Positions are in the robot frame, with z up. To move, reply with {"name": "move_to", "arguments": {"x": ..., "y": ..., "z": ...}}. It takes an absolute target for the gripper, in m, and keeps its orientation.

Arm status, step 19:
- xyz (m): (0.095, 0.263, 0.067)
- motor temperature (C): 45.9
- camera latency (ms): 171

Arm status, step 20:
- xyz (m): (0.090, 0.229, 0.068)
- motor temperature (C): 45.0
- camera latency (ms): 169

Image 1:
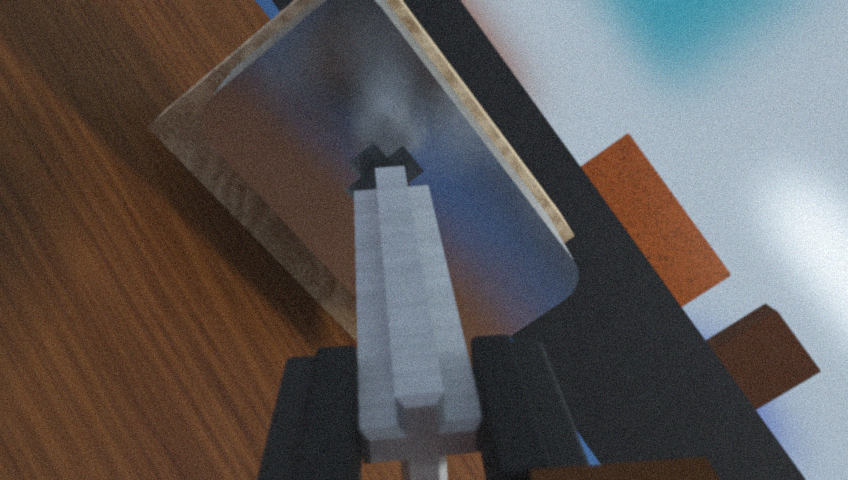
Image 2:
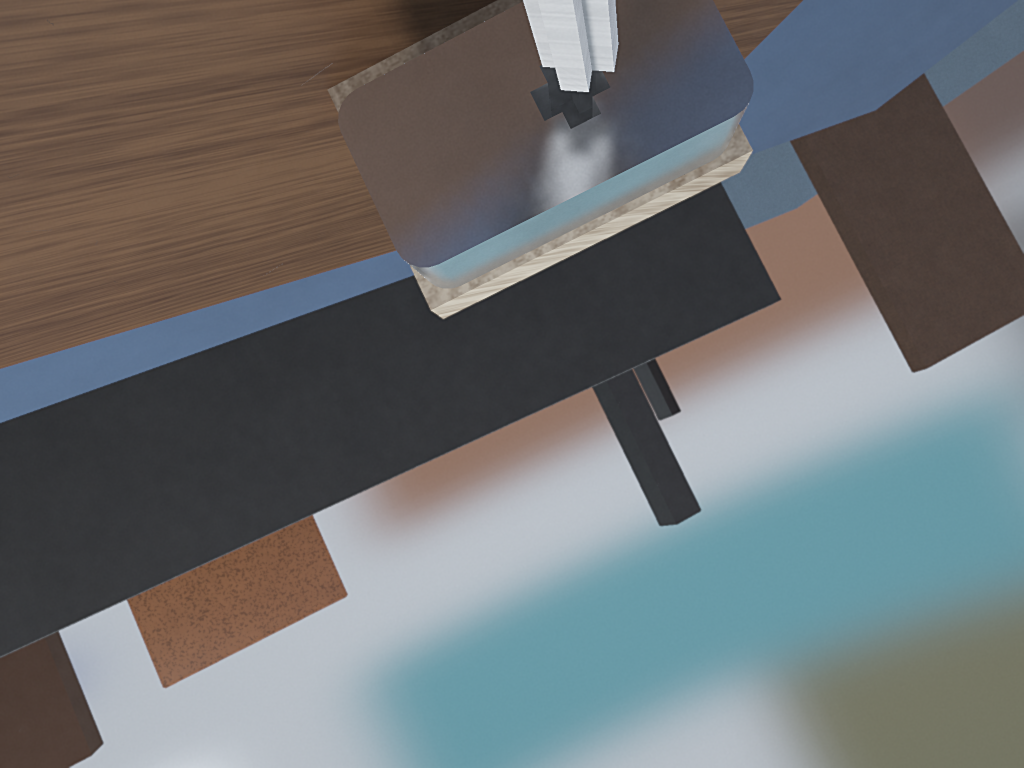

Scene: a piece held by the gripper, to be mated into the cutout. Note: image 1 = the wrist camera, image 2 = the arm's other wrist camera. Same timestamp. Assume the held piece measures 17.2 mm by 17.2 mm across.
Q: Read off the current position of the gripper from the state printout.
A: (0.090, 0.229, 0.068)
